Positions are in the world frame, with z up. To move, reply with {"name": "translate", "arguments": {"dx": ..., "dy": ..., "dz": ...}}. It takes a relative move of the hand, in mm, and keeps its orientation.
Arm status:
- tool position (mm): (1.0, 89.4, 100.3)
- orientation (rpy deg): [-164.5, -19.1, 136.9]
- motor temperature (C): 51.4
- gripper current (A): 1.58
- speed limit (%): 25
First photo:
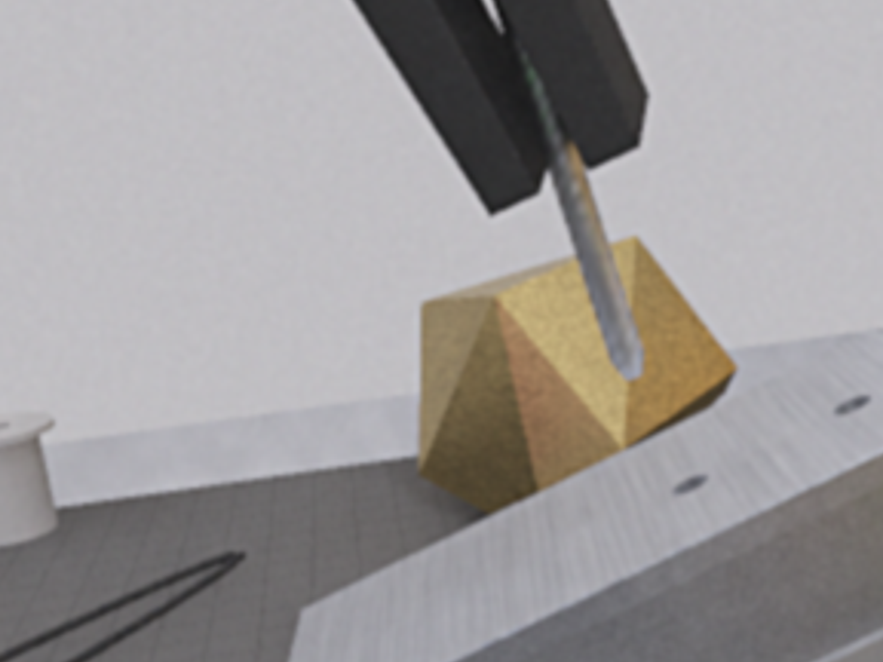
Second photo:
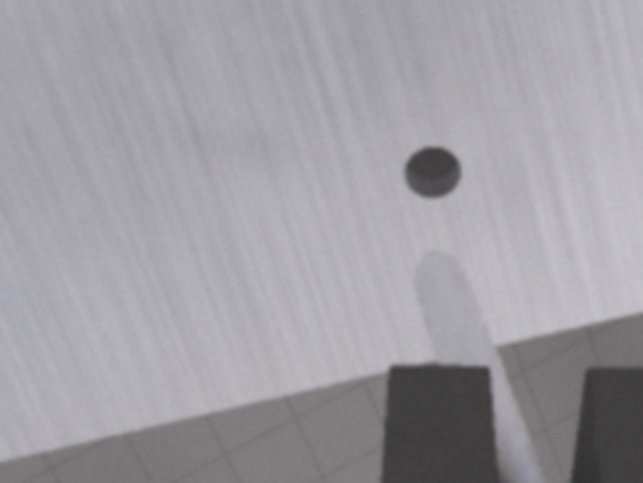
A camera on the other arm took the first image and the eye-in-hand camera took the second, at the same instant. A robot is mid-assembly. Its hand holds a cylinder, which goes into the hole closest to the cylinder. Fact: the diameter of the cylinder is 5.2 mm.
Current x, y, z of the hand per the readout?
(1.0, 89.4, 100.3)
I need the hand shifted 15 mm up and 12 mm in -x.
{"name": "translate", "arguments": {"dx": -12.0, "dy": 0.0, "dz": 15.0}}
